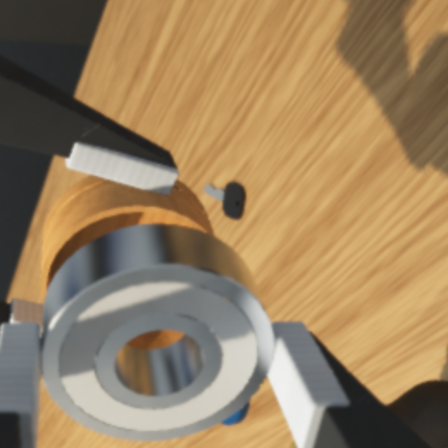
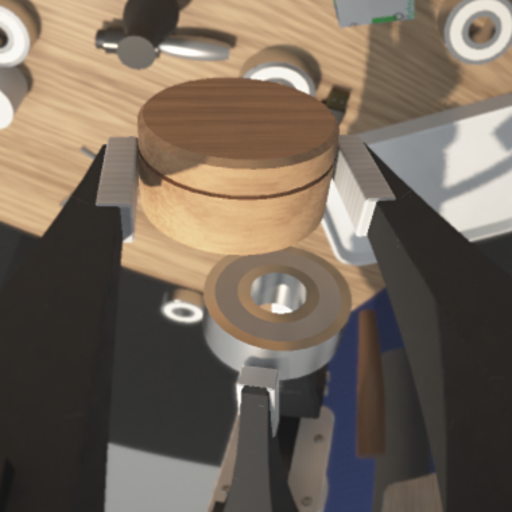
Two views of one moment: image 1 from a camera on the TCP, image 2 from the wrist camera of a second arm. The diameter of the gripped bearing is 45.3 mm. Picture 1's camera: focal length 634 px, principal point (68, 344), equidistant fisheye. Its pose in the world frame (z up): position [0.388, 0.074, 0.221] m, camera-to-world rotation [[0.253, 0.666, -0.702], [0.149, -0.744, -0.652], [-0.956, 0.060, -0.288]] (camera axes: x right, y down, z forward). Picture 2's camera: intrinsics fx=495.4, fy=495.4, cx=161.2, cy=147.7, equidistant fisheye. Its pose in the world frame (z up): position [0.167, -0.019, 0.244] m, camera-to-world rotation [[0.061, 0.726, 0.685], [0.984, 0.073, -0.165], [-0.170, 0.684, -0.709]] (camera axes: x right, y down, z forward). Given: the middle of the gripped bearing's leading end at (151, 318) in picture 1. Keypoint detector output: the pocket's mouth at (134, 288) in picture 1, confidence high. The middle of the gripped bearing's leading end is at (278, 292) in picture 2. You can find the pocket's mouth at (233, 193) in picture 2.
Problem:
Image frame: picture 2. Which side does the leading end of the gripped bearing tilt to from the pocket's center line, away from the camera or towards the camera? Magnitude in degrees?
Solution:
0°

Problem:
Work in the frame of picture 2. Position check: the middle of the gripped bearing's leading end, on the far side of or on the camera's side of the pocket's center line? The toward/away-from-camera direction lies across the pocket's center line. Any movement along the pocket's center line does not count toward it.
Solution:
Camera's side

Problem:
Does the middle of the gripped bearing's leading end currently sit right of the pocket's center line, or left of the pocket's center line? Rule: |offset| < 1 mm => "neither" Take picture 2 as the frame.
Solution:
Right
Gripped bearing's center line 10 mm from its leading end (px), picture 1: (157, 350)
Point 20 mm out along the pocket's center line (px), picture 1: (141, 338)
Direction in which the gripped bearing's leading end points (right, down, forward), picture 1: [0.00, -0.65, 0.76]
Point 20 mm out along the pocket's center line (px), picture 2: (229, 250)
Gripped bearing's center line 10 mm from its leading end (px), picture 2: (274, 314)
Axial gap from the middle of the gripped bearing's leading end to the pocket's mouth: 33 mm
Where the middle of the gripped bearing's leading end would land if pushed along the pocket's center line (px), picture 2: (293, 203)
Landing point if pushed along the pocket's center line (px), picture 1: (137, 235)

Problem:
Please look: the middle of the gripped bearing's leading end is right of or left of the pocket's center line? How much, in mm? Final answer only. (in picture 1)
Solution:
Right, 3 mm

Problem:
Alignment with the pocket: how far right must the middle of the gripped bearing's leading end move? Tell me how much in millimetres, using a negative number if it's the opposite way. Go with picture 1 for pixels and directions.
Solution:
-3
